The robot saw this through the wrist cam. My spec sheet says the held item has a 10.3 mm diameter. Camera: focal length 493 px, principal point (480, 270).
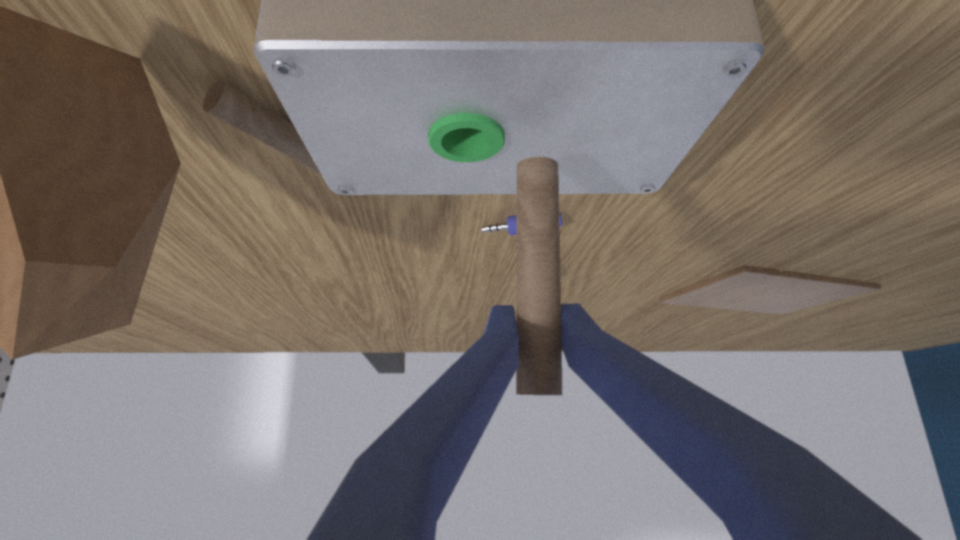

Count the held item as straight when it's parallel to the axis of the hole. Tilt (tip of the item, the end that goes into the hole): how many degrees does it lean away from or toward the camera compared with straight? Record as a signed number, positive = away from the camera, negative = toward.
-5°

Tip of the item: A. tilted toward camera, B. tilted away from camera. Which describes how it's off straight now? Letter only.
A

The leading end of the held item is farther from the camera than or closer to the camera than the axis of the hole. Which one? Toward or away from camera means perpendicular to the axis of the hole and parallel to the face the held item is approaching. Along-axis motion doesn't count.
closer

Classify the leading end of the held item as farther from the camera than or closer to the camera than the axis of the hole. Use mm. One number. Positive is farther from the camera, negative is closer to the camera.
-1.2

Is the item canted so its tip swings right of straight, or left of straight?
Right

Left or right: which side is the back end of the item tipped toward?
Left

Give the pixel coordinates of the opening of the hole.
(466, 143)

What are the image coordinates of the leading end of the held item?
(537, 165)

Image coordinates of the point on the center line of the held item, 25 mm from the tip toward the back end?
(538, 264)

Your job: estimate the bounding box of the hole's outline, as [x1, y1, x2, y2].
[440, 128, 492, 156]

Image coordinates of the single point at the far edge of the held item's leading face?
(536, 174)

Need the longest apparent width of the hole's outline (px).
51

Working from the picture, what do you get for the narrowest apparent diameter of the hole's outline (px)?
29

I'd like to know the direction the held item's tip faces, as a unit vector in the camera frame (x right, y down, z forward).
[0.02, -0.97, 0.23]

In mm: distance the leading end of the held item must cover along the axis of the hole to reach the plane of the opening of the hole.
8.3 mm

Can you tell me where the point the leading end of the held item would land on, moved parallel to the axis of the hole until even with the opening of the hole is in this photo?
(535, 137)
